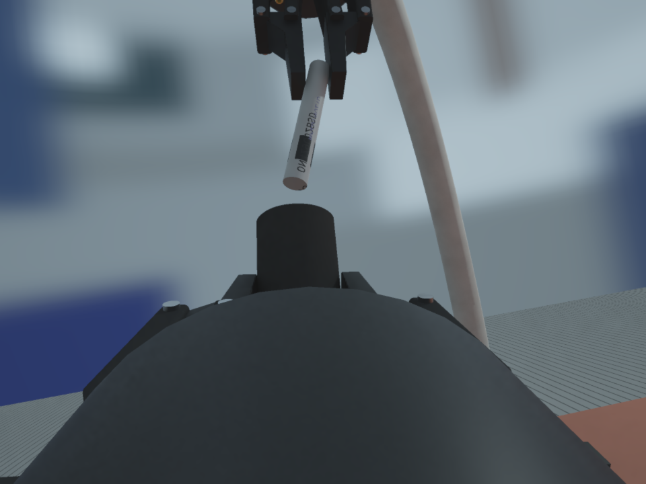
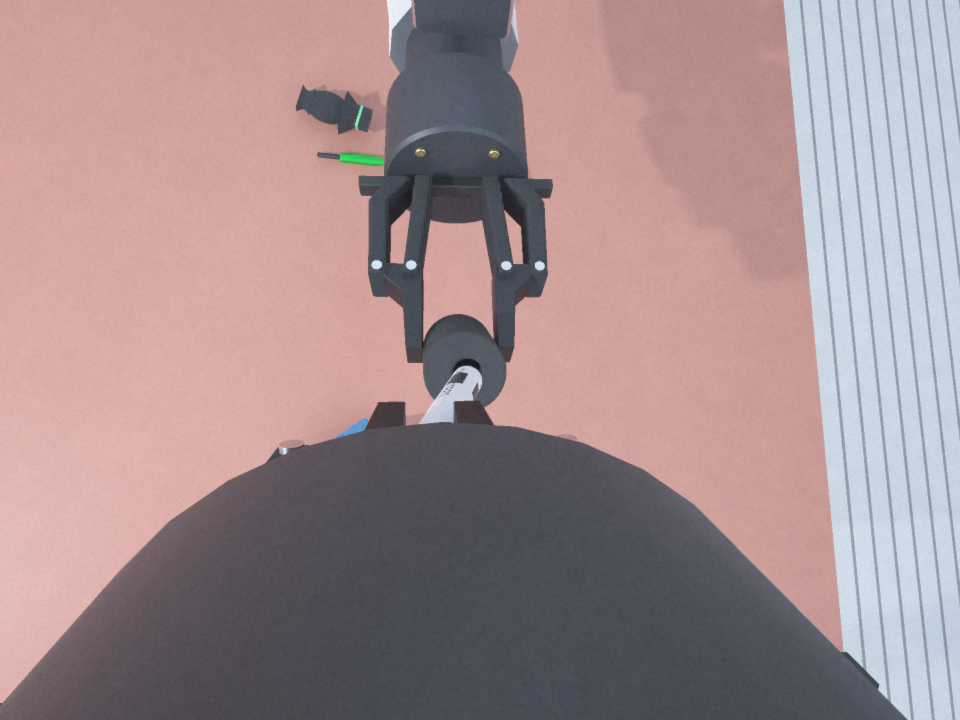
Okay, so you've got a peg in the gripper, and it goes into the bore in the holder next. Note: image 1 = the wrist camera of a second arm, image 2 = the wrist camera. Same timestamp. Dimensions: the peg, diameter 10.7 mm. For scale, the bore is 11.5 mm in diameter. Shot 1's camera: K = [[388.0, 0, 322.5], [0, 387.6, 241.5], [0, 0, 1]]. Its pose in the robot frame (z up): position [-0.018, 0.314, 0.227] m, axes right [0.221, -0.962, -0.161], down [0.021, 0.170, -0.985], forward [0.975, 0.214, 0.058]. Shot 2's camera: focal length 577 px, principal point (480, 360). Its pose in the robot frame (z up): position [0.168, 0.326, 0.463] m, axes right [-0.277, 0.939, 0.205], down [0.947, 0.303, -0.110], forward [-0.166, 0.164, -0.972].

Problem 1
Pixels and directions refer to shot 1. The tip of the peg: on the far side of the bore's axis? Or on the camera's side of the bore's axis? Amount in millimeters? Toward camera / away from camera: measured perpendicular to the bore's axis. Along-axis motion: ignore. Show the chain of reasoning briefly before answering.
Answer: Shot 1: tip at (294, 183), bore at (293, 221)
Shot 2: tip at (467, 380), bore at (467, 373)
Let g be the gap along the axis, d the offset away from shot 1's camera, and s the offset to the right in shot 1
s ≈ 1.6 mm
In shot 1 it looks 16.1 mm out along the axis: 0.9 g - 0.44 d = 16.1
In shot 2 it looks 2.4 mm out along the axis: 0.25 g + 0.92 d - 0.31 s = 2.4
Solving: g = 17.1 mm, d = -1.5 mm
Answer: camera's side, 1.5 mm
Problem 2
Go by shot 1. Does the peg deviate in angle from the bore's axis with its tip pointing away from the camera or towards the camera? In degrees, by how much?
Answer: towards, 1°
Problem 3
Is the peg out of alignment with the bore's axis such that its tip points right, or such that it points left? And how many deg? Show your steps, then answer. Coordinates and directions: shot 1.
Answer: Tip at (294, 183)
50 mm back along its center line: (313, 97)
If it were straight, that would be at (289, 94)
The difference has a component of 23.5 px right
At about 2.07 px/mm, that's 23.5 / 2.07 = 11.4 mm
Its tail end leans asin(11.4 / 50) = 13° that way, so its tip points left
Answer: left, 13°
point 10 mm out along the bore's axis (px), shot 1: (292, 200)
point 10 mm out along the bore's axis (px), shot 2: (469, 380)
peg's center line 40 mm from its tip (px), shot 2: (446, 416)
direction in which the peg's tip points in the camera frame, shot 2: [0.13, -0.23, 0.97]
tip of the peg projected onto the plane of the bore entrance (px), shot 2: (463, 369)
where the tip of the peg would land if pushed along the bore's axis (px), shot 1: (296, 219)
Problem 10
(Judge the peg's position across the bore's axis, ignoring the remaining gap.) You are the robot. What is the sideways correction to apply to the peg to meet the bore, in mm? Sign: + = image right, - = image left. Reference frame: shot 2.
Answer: +1.5 mm
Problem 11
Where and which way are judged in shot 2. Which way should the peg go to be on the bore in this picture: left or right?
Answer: right
